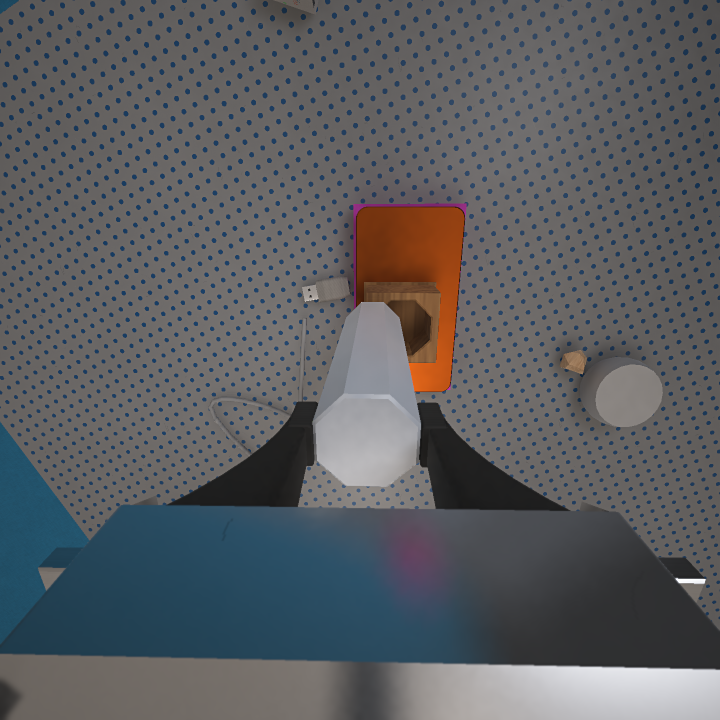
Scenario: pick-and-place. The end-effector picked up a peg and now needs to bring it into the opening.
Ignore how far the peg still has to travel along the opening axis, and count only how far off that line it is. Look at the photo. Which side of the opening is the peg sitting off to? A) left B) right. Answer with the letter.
A
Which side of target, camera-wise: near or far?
Near.
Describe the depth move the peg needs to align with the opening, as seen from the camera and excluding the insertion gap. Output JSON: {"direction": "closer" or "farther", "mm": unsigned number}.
{"direction": "farther", "mm": 5}
